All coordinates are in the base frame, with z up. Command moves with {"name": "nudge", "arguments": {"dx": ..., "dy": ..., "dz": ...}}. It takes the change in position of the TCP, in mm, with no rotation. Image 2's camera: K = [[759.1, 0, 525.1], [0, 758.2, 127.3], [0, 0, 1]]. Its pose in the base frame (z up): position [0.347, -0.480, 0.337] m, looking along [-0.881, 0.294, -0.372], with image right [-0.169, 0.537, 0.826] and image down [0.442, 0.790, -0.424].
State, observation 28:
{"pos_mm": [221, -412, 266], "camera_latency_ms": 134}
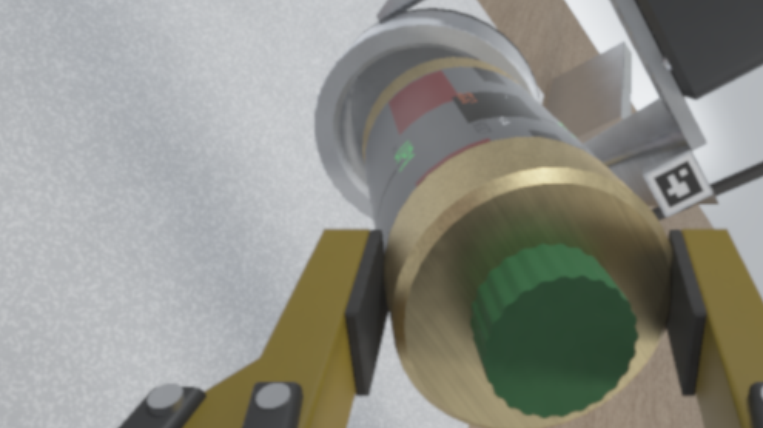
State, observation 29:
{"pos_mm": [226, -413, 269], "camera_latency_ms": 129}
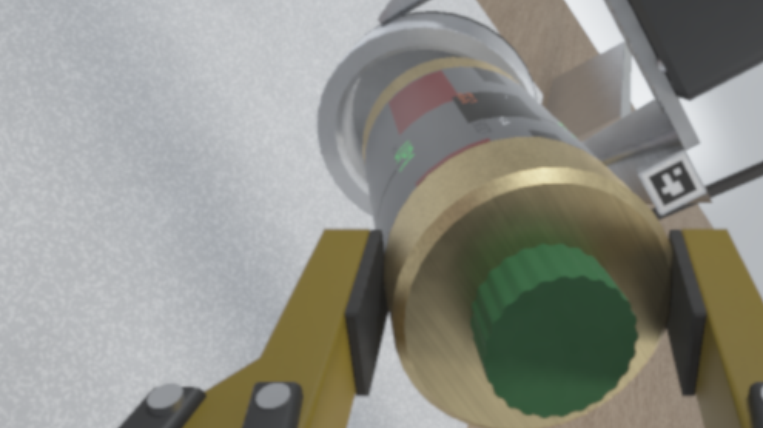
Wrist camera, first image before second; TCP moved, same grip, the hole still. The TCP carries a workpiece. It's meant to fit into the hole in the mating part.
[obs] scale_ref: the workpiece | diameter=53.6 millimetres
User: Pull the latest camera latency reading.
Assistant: 129 ms

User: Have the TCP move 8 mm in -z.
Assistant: {"name": "nudge", "arguments": {"dx": 0, "dy": 0, "dz": -8}}
